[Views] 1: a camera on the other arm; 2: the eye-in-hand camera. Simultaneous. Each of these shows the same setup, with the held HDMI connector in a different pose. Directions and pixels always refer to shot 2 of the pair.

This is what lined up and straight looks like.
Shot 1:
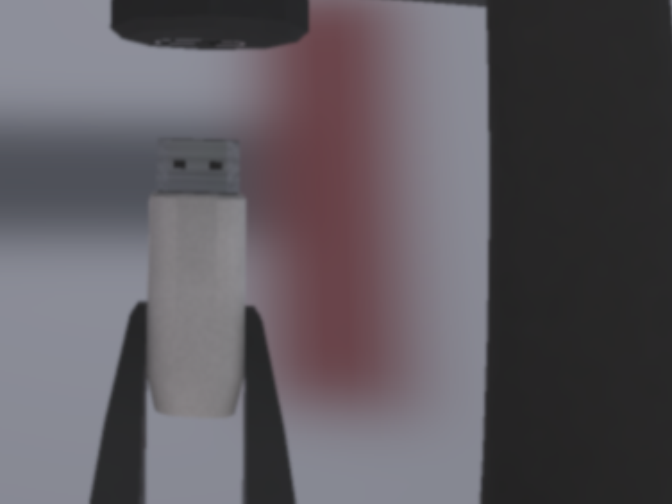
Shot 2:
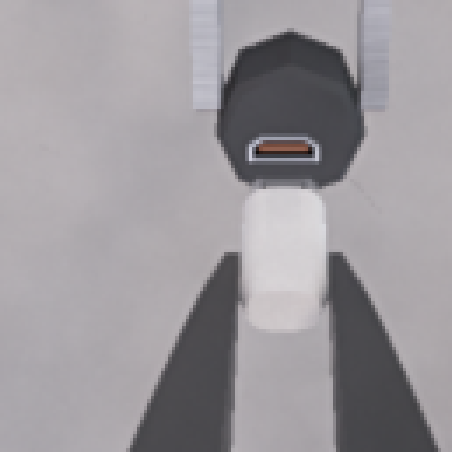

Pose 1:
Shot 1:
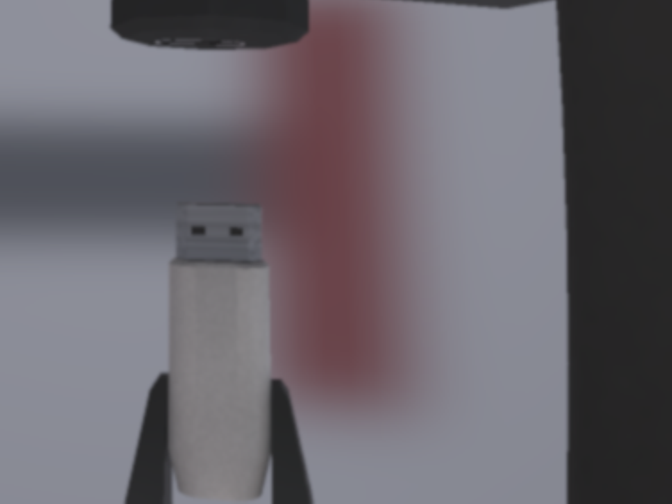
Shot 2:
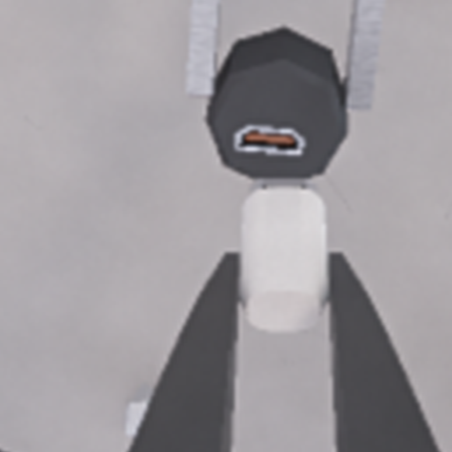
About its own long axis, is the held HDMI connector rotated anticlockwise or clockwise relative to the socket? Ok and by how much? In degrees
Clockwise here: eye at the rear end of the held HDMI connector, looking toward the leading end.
anticlockwise, 5°

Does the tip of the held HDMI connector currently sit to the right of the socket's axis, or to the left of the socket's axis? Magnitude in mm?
right, 4 mm

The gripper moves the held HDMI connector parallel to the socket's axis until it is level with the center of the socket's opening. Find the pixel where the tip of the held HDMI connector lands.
(285, 128)

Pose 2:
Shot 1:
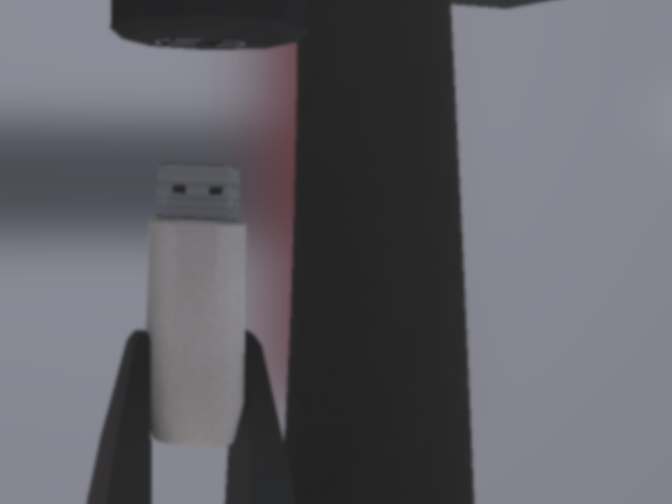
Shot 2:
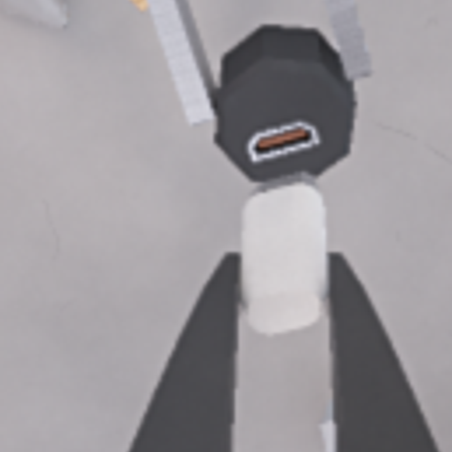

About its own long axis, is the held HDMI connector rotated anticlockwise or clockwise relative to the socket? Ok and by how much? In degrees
0°

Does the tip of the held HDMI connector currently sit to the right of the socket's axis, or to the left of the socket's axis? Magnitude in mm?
0 mm

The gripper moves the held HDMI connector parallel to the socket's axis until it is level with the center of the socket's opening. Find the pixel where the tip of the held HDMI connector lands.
(282, 140)

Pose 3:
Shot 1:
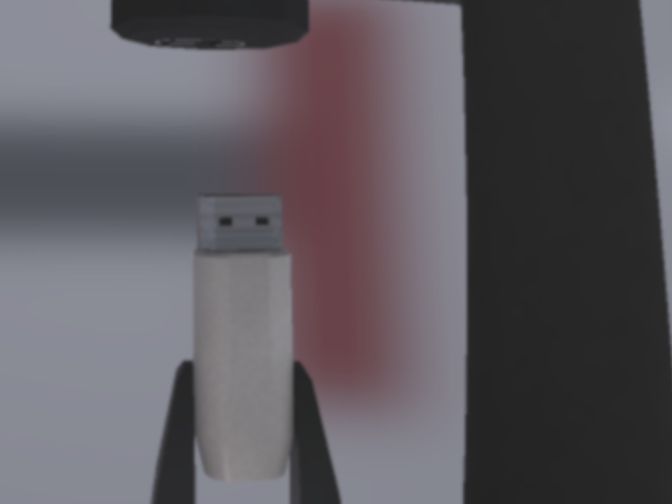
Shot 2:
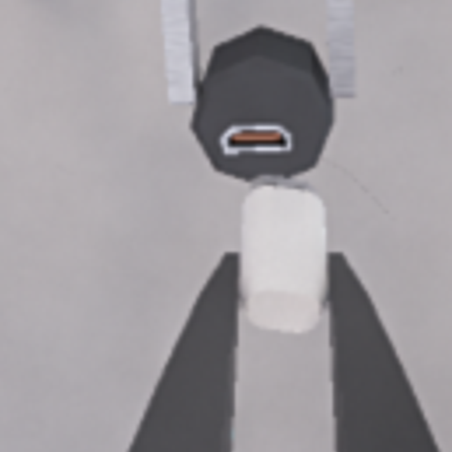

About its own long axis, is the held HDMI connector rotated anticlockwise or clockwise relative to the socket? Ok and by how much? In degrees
clockwise, 12°

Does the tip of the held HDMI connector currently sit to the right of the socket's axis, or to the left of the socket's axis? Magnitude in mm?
right, 7 mm

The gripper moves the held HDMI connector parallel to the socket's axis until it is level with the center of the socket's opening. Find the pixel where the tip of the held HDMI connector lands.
(286, 135)

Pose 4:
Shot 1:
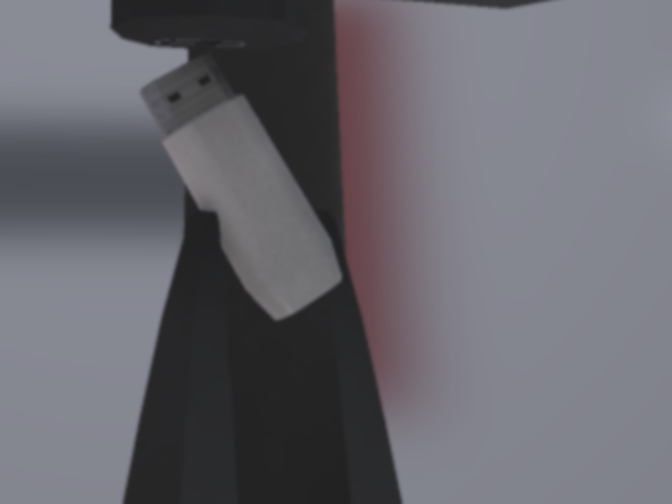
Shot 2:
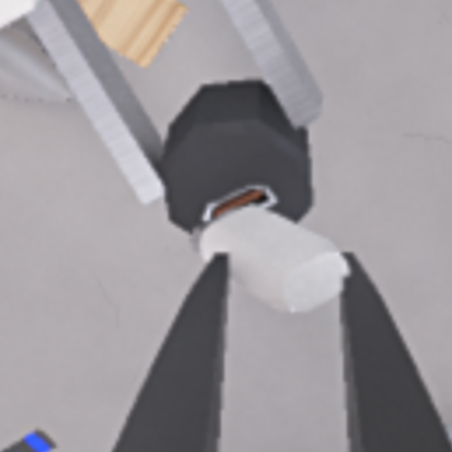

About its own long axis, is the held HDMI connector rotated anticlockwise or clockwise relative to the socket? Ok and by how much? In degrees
clockwise, 14°

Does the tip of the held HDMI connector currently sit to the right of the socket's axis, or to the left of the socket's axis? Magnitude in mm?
left, 4 mm

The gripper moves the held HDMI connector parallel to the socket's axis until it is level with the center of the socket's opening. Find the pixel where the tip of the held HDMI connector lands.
(219, 213)
